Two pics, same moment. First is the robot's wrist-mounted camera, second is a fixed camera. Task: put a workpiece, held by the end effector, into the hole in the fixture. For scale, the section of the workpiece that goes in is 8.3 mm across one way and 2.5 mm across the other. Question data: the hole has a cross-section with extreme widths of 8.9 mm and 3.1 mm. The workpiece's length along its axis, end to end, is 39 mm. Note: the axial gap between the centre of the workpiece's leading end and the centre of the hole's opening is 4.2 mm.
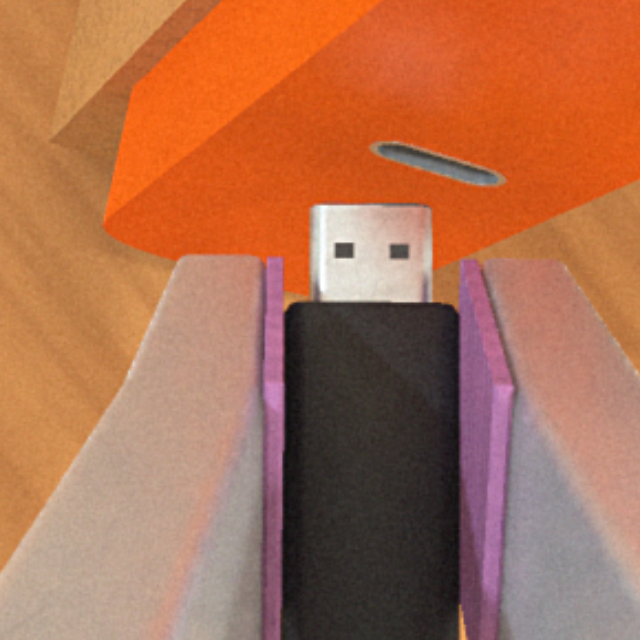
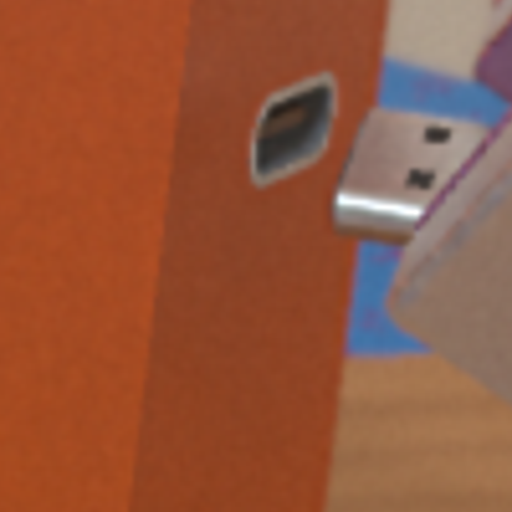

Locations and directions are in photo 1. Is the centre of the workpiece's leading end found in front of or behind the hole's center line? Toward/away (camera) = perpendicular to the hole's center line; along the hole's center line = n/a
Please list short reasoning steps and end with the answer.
Photo 1: tip at (371, 206), hole at (438, 163)
Photo 2: tip at (348, 169), hole at (293, 128)
Let g be the gap along the axis, d the offset away from photo 1's camera, and s the offset to the right in photo 1
s ≈ -3.9 mm
In photo 1 it looks 3.6 mm out along the axis: 0.95 g + 0.32 d = 3.6
In photo 2 it looks 1.2 mm across the axis (down is positive): 0.83 d - 0.55 s = 1.2
Solving: g = 4.2 mm, d = -1.1 mm
=> in front
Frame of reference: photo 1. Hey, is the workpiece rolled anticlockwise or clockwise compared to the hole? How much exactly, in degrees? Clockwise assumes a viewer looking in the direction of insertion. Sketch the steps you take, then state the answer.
Across its tip, its midline runs from (310, 205) to (432, 207)
Matched to the hole, that would run from (314, 200) to (427, 211)
So it's rolled about 19° anticlockwise
=> 19° anticlockwise
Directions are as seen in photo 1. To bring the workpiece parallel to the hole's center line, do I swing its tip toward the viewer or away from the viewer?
away
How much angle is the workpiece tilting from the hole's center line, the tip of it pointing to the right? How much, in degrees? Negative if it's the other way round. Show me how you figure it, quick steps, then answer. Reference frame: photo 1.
Tip at (371, 206)
20 mm back along its center line: (369, 503)
If it were straight, that would be at (316, 496)
The difference has a component of 53.5 px to the right
At about 15.3 px/mm, that's 53.5 / 15.3 = 3.5 mm
Its back end leans asin(3.5 / 20) = 10° that way, so its tip points to the left
=> -10
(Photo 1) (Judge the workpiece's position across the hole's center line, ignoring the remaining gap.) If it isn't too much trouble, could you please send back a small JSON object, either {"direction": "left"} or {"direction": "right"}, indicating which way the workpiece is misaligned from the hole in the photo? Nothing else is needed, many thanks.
{"direction": "left"}
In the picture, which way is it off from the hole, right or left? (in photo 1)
left
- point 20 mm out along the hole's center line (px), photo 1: (386, 448)
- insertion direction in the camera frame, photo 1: [0.18, -0.96, 0.20]
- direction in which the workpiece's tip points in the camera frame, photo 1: [0.01, -0.99, 0.14]
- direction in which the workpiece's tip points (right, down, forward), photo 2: [-0.97, -0.14, 0.21]
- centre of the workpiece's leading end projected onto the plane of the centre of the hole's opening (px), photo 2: (257, 150)
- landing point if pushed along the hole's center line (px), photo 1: (382, 148)
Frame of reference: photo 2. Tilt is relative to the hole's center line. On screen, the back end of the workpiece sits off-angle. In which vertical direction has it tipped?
Up
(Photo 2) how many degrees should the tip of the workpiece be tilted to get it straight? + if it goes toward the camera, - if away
-10°
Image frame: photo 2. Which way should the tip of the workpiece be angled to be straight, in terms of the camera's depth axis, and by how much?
Away from the camera, 10°
